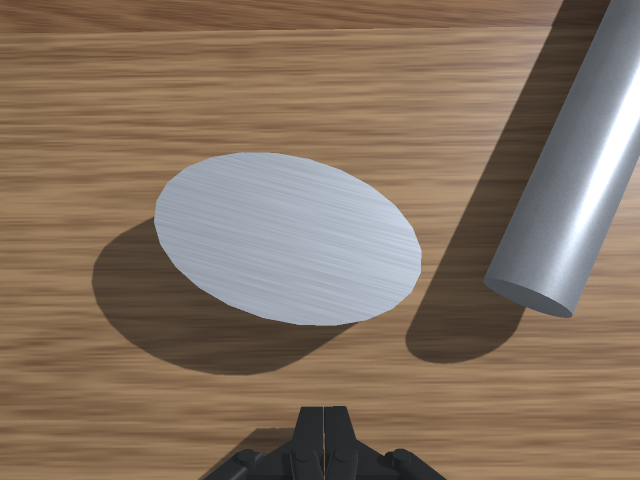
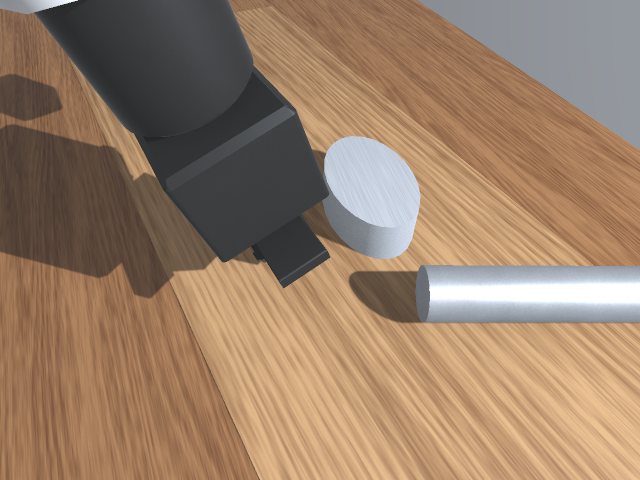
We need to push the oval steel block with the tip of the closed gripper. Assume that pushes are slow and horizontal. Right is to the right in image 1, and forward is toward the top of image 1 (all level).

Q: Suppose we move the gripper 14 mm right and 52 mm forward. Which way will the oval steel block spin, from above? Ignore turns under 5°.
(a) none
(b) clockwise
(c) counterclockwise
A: c

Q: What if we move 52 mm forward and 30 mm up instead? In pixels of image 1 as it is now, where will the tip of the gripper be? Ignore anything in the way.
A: (323, 273)
